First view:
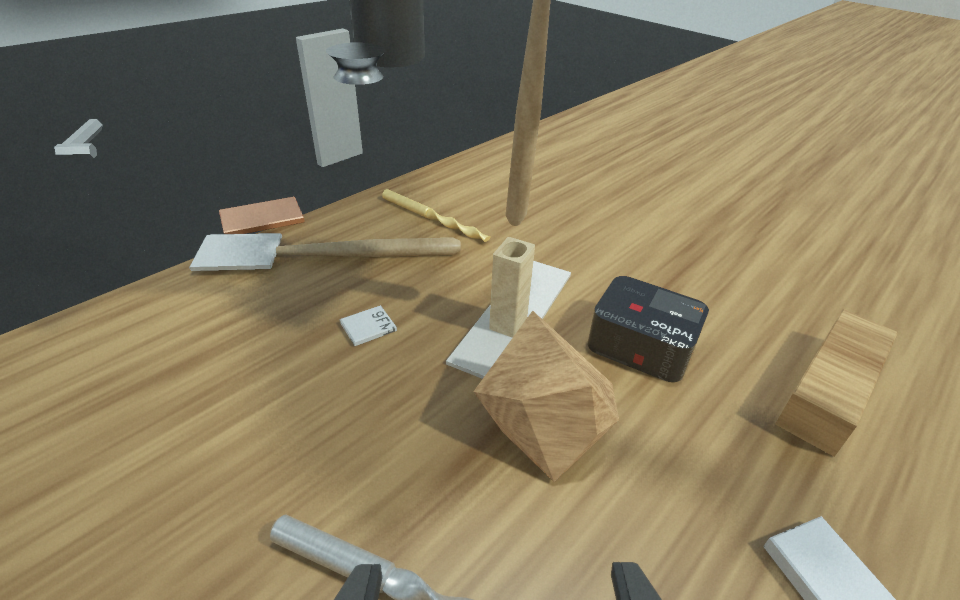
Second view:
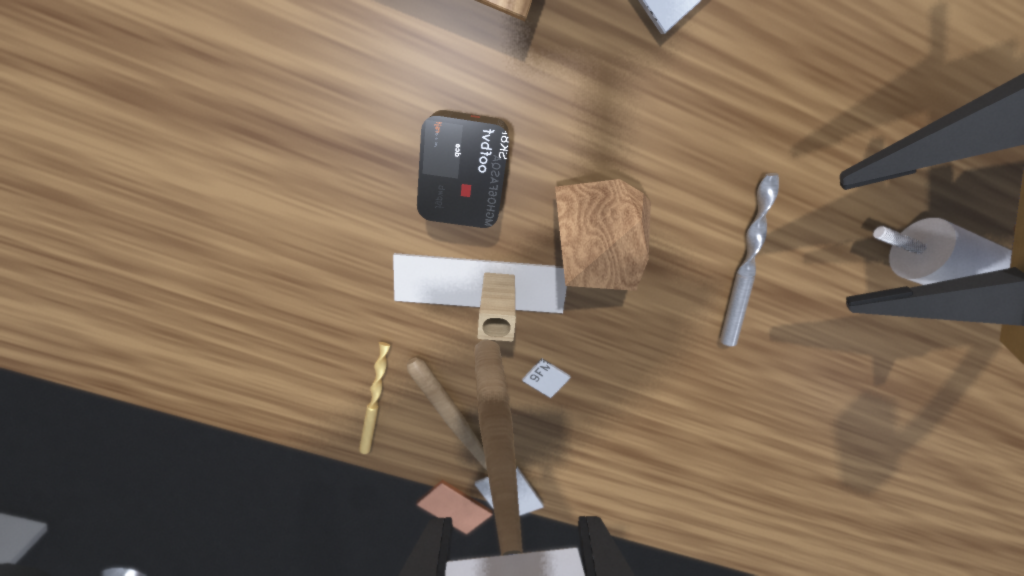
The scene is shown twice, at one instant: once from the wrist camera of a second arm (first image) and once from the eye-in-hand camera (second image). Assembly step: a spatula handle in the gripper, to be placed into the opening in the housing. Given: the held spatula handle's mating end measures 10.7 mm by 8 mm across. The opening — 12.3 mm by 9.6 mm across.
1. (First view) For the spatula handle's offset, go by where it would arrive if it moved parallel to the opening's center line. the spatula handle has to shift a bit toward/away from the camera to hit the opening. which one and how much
toward, 4.3 mm
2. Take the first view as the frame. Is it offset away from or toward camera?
Away
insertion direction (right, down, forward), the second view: [0.00, -0.45, 0.89]
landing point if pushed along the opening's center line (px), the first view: (513, 243)
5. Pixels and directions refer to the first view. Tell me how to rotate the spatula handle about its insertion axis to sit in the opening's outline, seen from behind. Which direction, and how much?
Clockwise, 6 degrees
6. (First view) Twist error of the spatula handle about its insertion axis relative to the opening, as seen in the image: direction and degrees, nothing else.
counterclockwise 6°
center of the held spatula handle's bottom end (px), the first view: (515, 221)
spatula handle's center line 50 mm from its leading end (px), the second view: (495, 422)
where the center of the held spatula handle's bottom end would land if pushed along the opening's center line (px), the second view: (487, 330)
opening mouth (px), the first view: (514, 249)
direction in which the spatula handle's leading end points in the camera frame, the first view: [-0.06, 0.69, 0.72]
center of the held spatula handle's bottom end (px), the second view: (486, 345)
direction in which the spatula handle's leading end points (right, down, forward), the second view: [-0.11, -0.38, 0.92]
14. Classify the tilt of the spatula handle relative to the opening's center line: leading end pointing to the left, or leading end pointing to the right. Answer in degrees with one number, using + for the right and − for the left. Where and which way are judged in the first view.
-2
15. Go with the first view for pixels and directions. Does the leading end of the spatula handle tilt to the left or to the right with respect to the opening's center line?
left
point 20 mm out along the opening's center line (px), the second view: (495, 353)
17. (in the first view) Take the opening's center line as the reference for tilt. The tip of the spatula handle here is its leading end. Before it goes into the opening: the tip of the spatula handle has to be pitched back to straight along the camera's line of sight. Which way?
Toward the lens
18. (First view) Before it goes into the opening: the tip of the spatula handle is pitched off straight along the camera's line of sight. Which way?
Away from the lens
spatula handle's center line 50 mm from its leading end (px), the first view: (529, 107)
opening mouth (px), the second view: (496, 327)
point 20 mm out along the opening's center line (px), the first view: (517, 207)
